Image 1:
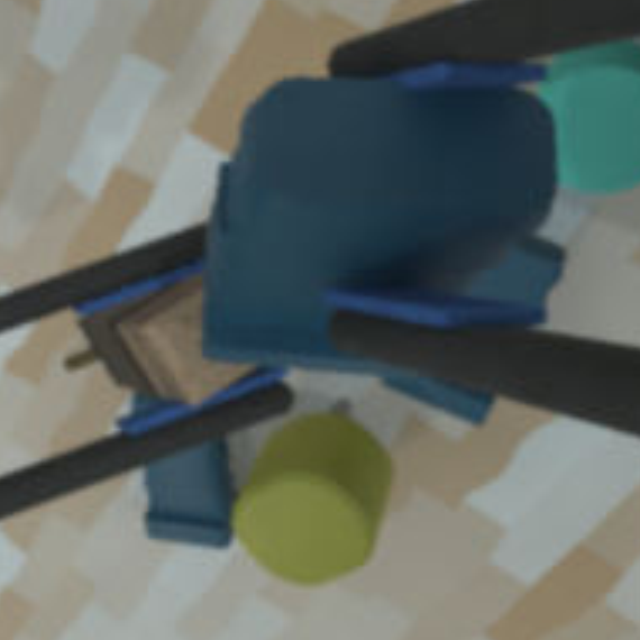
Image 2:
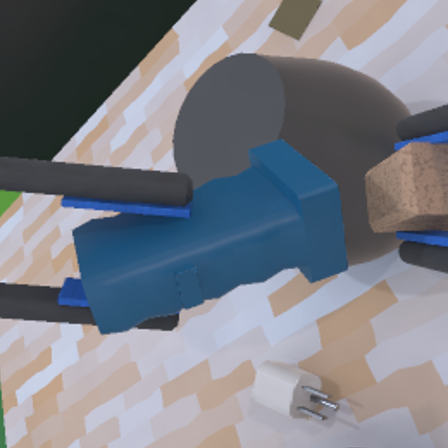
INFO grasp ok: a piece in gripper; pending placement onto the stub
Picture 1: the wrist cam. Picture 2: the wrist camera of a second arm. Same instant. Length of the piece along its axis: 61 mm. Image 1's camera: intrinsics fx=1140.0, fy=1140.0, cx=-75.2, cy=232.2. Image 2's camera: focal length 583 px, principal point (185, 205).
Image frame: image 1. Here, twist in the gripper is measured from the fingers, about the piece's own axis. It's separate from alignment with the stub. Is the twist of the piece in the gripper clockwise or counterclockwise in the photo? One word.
clockwise
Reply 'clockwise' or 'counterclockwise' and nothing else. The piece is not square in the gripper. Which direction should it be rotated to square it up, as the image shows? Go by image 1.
counterclockwise
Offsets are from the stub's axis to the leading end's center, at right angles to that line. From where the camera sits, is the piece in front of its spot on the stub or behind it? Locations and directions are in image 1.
behind
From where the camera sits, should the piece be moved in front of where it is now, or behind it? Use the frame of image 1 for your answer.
in front
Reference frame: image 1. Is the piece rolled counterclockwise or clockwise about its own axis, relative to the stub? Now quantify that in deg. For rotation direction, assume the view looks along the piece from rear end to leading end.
38° clockwise
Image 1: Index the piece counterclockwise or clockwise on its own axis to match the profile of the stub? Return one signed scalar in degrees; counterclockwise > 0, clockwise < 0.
38
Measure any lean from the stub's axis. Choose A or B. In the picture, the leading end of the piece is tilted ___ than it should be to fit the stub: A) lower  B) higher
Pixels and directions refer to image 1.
A
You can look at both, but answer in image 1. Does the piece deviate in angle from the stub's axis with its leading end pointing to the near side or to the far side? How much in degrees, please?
9° to the far side
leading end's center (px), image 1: (309, 294)
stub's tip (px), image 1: (230, 328)
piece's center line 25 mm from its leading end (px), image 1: (340, 245)
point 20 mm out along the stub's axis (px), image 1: (266, 330)
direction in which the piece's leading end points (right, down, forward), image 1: [0.14, 0.33, 0.93]
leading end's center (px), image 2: (312, 201)
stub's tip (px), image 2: (382, 190)
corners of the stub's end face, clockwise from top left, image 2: (364, 176), (398, 153), (404, 207), (369, 223)
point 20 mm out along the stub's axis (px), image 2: (301, 192)
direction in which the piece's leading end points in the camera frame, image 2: [0.94, -0.32, 0.13]
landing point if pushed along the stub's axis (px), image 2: (366, 200)
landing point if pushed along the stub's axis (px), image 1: (280, 296)
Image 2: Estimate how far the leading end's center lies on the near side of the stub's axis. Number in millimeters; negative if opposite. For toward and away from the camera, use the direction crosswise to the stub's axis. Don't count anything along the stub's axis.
-10.3
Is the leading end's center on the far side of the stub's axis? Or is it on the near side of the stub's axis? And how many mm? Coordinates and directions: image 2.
10.3 mm to the far side
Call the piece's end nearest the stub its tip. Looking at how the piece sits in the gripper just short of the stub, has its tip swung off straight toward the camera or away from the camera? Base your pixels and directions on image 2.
Its tip has swung 3° away from the camera.
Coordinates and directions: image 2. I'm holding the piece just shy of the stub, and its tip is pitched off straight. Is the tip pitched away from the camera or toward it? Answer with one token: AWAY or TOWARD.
AWAY
